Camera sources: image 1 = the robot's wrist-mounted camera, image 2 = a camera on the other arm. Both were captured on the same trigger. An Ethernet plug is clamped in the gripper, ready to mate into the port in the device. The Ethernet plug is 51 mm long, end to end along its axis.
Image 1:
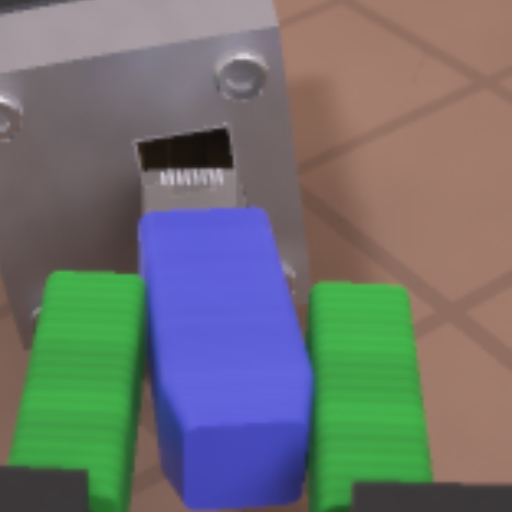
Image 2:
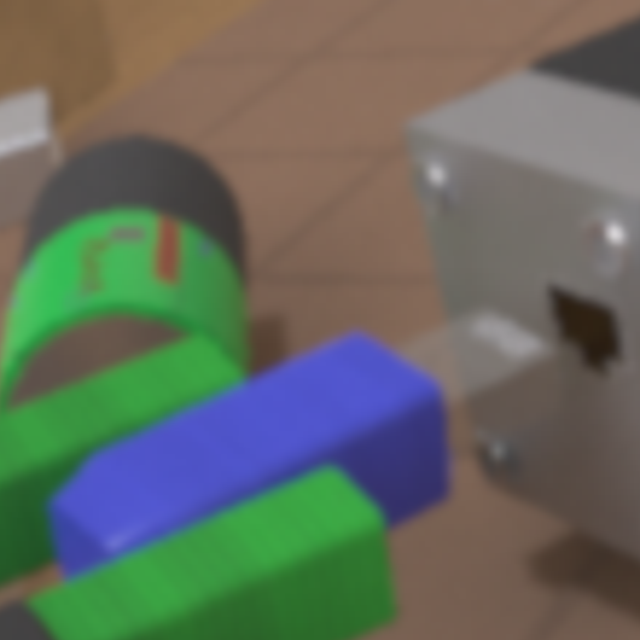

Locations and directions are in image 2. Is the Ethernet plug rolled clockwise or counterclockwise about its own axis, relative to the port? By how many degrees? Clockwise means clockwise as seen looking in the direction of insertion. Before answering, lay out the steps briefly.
Across its leading end, its midline runs from [522, 318] to [525, 394]
Matched to the port, that would run from [517, 315] to [530, 397]
So it's rolled about 10° clockwise
So: clockwise, 10°

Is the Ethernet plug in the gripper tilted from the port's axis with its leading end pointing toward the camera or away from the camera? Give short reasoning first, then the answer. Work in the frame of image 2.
Leading end at [524, 356]
30 mm back along its center line: [278, 477]
If it were straight, that would be at [275, 492]
The difference has a component of 8.5 px toward the camera
At about 3.87 px/mm, that's 8.5 / 3.87 = 2.2 mm
Its back end leans asin(2.2 / 30) = 4° that way, so its leading end points away from the camera
So: away

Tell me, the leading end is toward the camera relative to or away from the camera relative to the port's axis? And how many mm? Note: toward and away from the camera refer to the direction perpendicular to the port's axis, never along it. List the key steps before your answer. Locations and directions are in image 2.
Image 2: leading end at [524, 356], port at [586, 324]
Image 1: leading end at [189, 191], port at [186, 156]
Let g be the gap along the axis, d the offset away from image 2's camera, and s the offset downward in image 2
s ≈ 0.0 mm
In image 2 it looks 7.0 mm out along the axis: 0.87 g + 0.49 d = 7.0
In image 1 it looks -0.1 mm across the axis (right is positive): -0.84 d + 0.54 s = -0.1
Solving: g = 8.0 mm, d = 0.1 mm
So: away, 0.1 mm

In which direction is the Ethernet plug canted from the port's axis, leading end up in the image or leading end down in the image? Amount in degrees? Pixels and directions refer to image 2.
down, 2°
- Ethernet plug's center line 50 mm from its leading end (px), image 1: [243, 459]
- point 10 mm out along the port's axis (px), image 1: [191, 200]
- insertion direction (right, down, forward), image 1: [-0.12, -0.64, 0.76]
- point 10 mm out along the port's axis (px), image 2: [508, 365]
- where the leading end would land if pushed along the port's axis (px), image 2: [586, 324]
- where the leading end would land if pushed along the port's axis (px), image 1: [185, 156]
